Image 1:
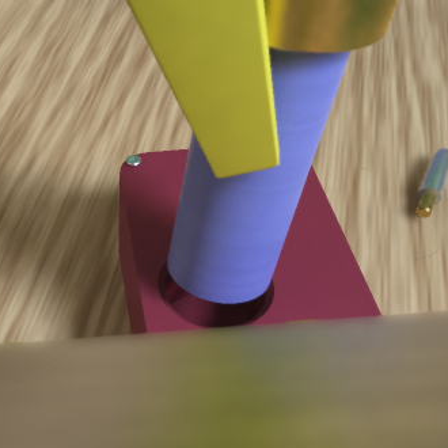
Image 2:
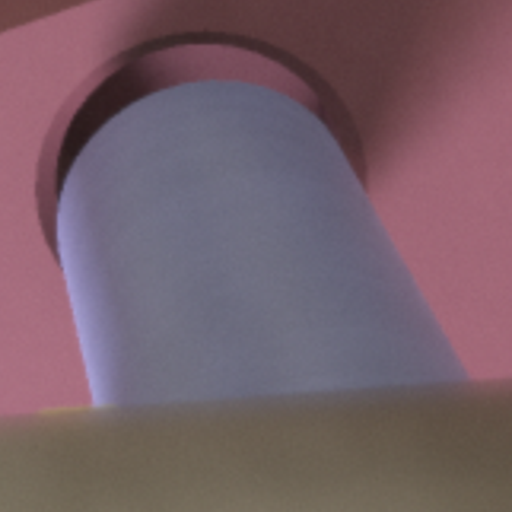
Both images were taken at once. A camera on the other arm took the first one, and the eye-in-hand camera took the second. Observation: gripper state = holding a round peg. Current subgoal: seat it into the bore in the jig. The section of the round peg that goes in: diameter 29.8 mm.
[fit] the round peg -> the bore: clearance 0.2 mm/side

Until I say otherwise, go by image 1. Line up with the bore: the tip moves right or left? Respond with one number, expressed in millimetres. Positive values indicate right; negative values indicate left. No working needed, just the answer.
0.0

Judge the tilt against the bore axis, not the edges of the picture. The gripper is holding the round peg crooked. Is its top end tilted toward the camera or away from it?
away

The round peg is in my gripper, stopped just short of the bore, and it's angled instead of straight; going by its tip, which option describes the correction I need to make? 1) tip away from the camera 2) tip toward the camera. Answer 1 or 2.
1

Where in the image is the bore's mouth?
(215, 284)

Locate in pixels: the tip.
(218, 268)

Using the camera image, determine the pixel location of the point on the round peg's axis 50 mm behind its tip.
(262, 106)

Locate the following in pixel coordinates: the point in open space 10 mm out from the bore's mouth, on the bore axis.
(219, 261)

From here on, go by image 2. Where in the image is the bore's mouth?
(201, 191)

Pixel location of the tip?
(206, 219)

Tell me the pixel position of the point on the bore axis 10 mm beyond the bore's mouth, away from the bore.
(205, 232)

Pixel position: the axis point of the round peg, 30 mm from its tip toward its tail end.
(269, 383)

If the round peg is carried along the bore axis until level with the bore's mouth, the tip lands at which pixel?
(202, 191)

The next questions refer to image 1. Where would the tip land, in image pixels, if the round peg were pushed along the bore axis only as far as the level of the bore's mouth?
(215, 284)
